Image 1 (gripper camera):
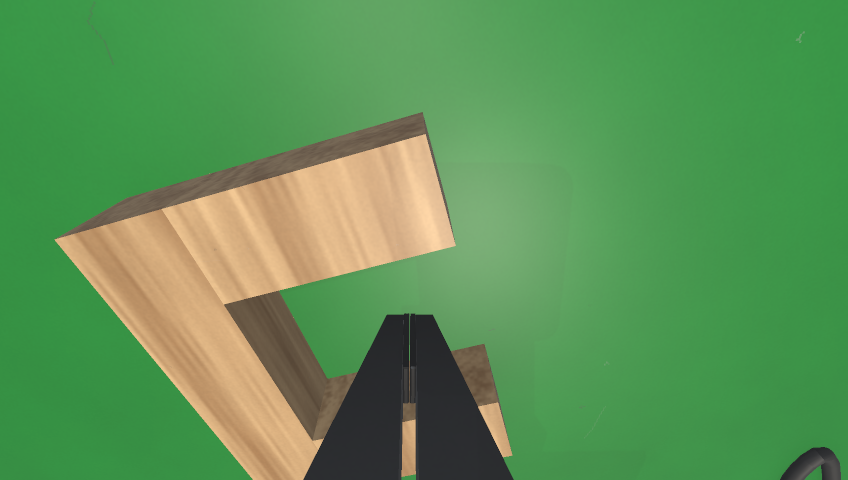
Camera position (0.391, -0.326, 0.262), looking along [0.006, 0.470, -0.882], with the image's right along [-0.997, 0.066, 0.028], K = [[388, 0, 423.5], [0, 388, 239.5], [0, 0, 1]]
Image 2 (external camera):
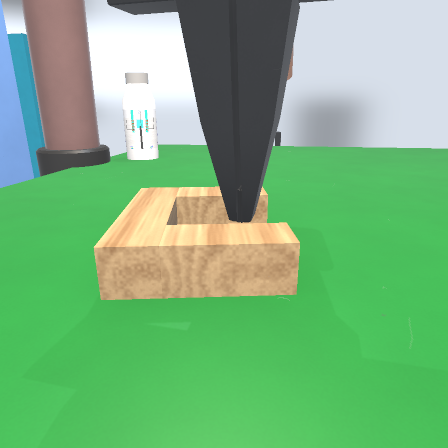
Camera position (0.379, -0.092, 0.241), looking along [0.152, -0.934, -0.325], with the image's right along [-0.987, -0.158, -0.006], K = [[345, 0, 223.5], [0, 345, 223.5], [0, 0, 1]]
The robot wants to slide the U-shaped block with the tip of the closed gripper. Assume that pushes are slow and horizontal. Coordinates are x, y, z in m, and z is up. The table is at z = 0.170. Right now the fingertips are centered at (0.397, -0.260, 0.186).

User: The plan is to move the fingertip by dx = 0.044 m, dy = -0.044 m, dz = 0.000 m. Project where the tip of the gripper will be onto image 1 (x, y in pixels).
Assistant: (172, 174)

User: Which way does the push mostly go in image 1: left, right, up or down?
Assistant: left

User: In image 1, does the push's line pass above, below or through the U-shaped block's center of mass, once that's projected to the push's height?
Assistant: Above it

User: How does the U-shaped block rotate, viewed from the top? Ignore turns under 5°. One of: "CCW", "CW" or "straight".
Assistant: CCW
